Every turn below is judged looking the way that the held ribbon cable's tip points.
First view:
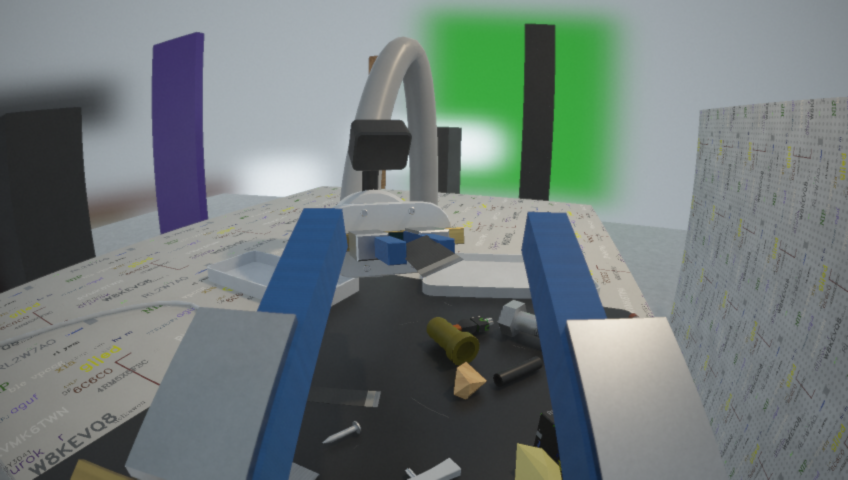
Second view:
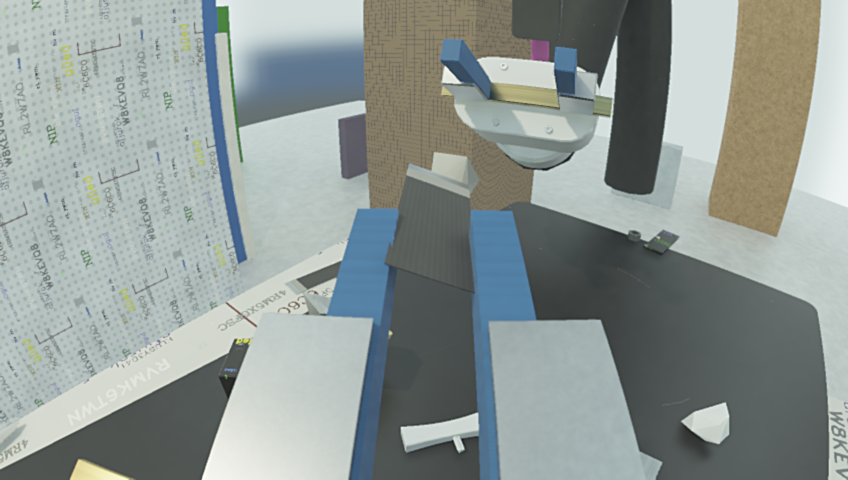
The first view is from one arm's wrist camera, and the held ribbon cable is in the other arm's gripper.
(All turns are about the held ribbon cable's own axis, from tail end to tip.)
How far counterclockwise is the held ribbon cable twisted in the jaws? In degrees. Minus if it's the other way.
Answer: -20
